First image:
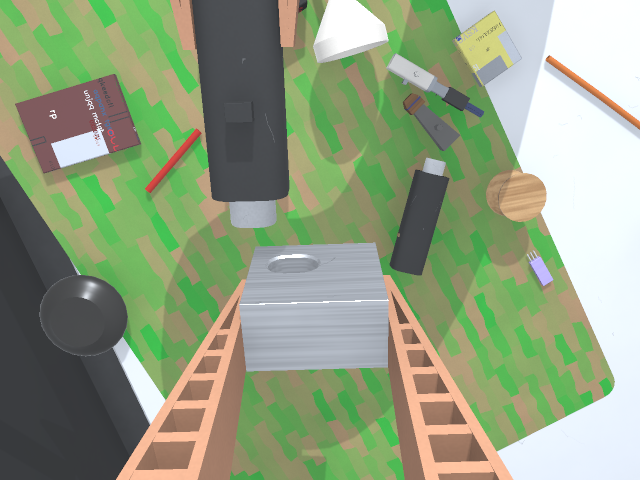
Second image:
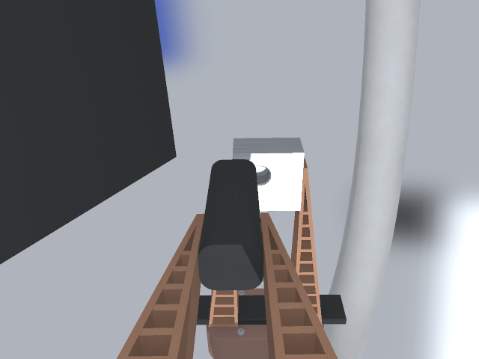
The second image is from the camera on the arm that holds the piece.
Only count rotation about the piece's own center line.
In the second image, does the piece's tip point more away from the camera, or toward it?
Away
